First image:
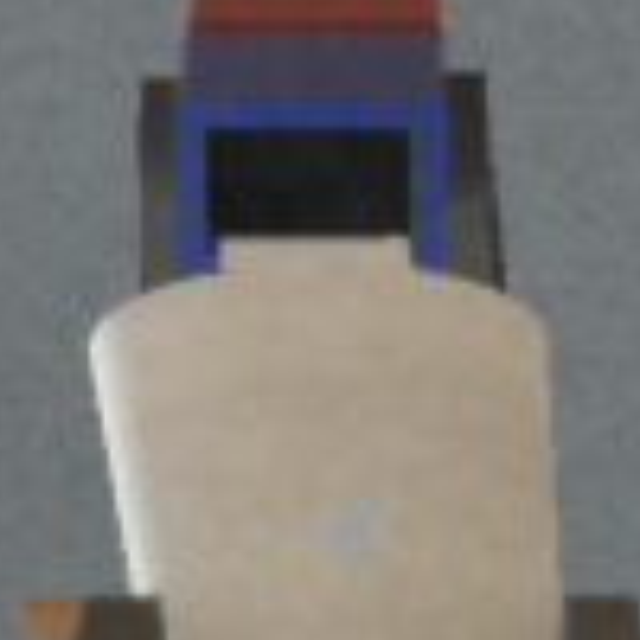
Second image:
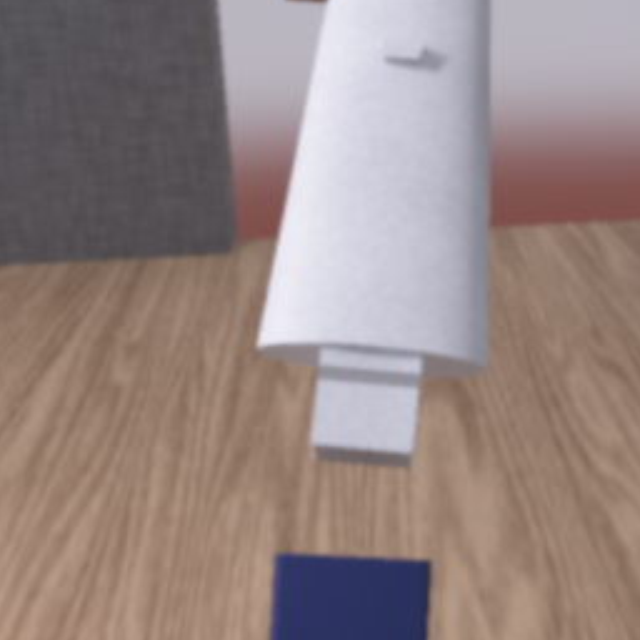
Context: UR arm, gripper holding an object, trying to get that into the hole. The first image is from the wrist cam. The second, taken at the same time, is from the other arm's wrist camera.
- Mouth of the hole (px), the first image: (310, 192)
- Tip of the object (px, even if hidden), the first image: (312, 291)
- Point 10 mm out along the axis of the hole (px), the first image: (307, 253)
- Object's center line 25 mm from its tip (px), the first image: (326, 413)
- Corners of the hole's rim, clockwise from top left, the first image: (208, 129), (412, 130), (411, 254), (210, 254)
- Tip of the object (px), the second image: (362, 456)
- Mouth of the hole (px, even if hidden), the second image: (354, 560)
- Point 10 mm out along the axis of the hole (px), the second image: (359, 472)
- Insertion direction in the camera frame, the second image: [-0.05, 1.00, -0.07]
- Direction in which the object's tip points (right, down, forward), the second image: [-0.10, 0.97, -0.21]
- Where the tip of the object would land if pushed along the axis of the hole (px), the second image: (356, 559)
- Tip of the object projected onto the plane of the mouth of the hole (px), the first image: (315, 220)

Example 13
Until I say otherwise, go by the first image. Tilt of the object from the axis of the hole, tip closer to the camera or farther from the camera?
Farther

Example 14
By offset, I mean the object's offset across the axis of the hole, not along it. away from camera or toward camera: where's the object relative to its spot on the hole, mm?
away from camera, 2 mm

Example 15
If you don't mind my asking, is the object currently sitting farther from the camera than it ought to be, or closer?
farther

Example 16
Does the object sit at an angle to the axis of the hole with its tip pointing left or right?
Left
